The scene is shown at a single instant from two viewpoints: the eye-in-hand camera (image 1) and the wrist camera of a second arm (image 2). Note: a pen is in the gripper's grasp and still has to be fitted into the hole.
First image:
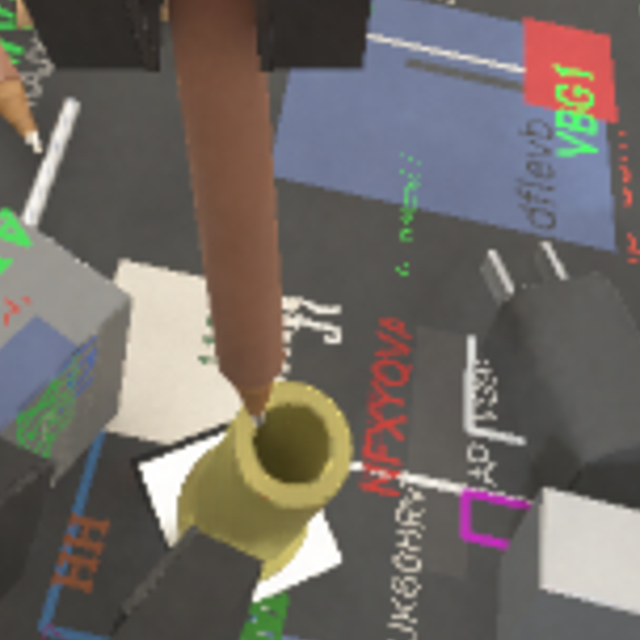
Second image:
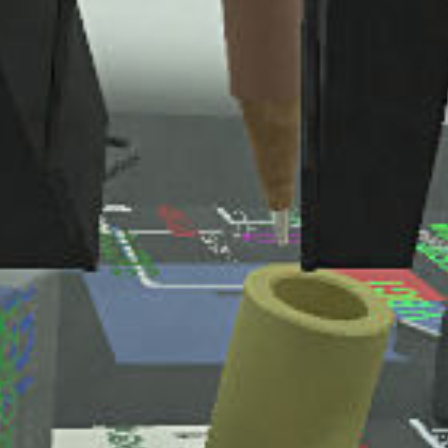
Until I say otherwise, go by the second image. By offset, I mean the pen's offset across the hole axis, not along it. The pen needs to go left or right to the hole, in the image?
Right
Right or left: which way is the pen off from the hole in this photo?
It's off to the left.
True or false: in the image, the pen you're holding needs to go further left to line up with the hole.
False
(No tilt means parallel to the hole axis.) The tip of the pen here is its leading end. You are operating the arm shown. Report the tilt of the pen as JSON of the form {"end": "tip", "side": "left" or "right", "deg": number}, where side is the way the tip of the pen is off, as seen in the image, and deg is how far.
{"end": "tip", "side": "right", "deg": 18}
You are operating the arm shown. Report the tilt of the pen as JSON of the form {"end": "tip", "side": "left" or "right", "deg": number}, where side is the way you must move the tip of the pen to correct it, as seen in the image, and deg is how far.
{"end": "tip", "side": "left", "deg": 18}
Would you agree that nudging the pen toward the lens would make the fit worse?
Yes
